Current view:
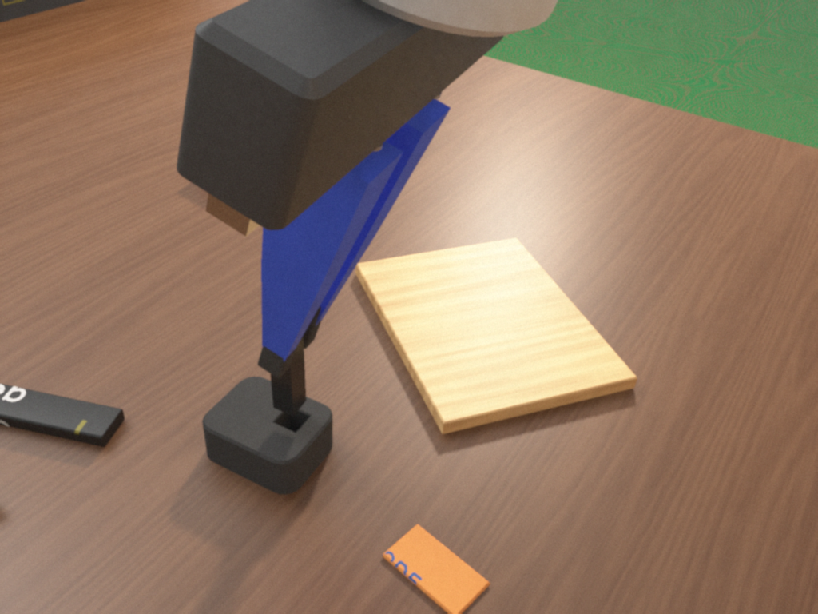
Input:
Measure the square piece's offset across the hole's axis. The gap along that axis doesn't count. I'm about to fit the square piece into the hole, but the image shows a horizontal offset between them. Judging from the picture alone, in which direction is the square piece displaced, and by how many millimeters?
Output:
Left, 0.6 mm.

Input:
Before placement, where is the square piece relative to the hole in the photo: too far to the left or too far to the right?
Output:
It's too far to the left.

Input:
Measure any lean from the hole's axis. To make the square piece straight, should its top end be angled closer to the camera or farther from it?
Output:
It should be angled farther from the camera.

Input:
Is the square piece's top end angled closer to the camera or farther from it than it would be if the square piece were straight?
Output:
It's angled closer to the camera.
